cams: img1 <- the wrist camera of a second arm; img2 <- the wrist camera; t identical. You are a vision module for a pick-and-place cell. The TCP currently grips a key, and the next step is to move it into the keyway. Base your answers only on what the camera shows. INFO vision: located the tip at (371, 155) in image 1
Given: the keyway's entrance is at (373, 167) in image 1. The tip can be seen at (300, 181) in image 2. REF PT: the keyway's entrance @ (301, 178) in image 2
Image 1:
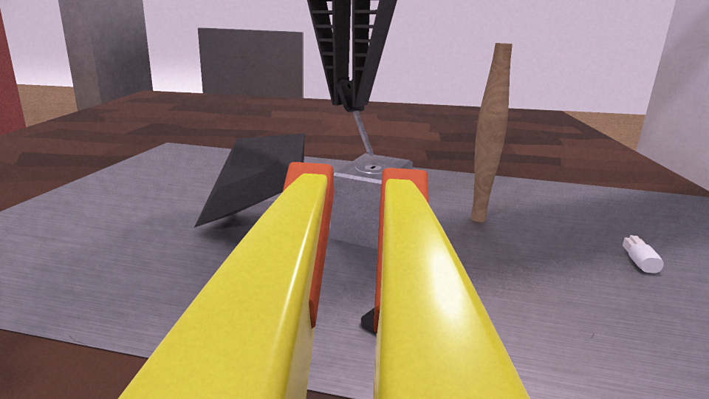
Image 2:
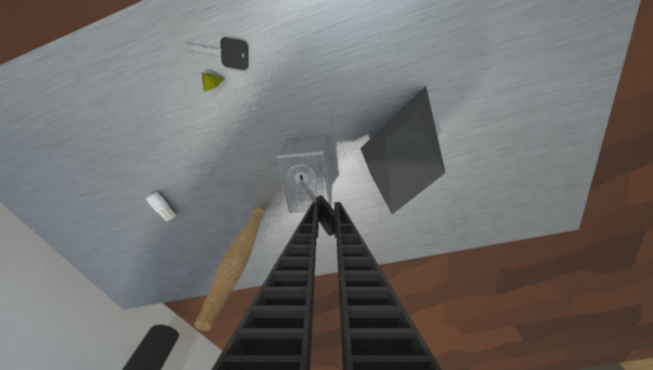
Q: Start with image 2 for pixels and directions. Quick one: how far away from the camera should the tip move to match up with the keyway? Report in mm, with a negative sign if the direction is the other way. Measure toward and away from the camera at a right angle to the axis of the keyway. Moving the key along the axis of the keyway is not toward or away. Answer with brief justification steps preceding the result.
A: Image 2: tip at (300, 181), keyway at (301, 178)
Image 1: tip at (371, 155), keyway at (373, 167)
Let g be the gap along the axis, d the offset away from image 2's camera, and s the offset to the right in image 2
s ≈ -0.6 mm
In image 2 it looks 2.5 mm out along the axis: 0.48 g + 0.88 d = 2.5
In image 1 it looks 8.7 mm out along the axis: 0.95 g + 0.22 d + 0.21 s = 8.7
Solving: g = 9.9 mm, d = -2.5 mm
=> 2.5

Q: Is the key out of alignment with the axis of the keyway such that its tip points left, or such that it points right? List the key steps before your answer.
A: Tip at (300, 181)
50 mm back along its center line: (328, 220)
If it were straight, that would be at (289, 216)
The difference has a component of 39.4 px right
At about 1.49 px/mm, that's 39.4 / 1.49 = 26.4 mm
Its tail end leans asin(26.4 / 50) = 32° that way, so its tip points left
=> left
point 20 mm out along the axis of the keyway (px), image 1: (374, 140)
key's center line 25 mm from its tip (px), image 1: (359, 122)
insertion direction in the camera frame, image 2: [0.04, -0.48, 0.88]
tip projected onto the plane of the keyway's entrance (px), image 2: (301, 175)
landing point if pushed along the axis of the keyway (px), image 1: (371, 168)
